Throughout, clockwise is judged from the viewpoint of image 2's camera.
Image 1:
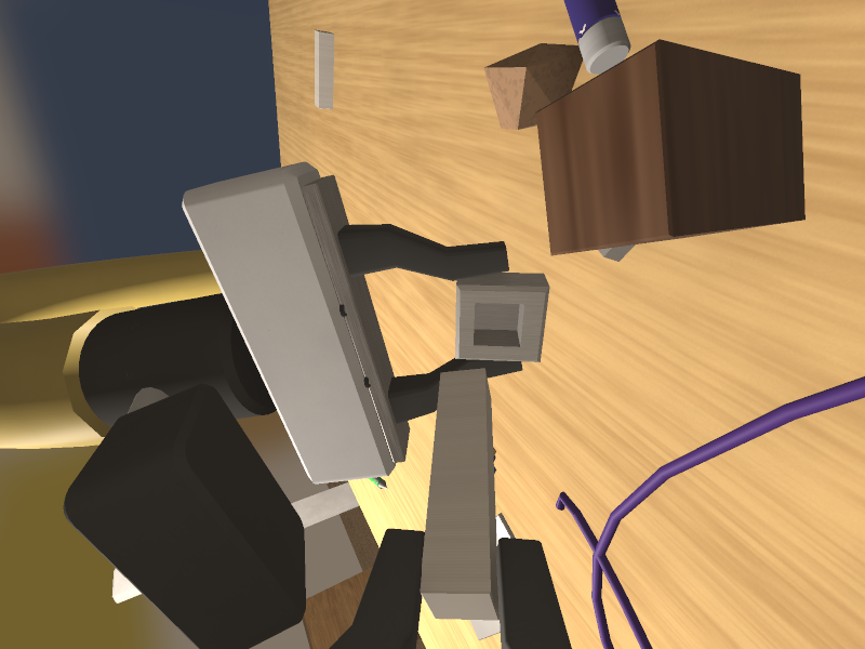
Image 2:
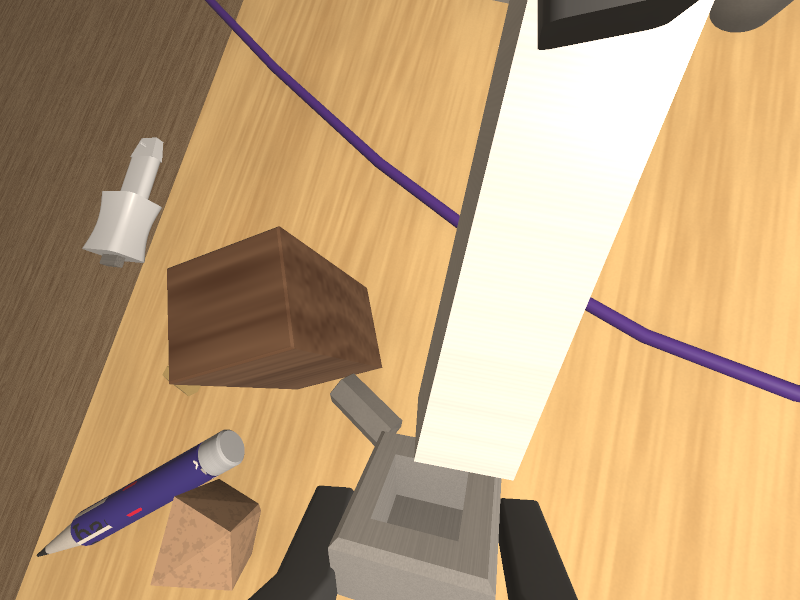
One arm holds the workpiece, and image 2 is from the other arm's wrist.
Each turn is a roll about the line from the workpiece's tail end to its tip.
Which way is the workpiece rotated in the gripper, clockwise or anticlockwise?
anticlockwise

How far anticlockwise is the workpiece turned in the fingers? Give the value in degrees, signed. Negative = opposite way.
11
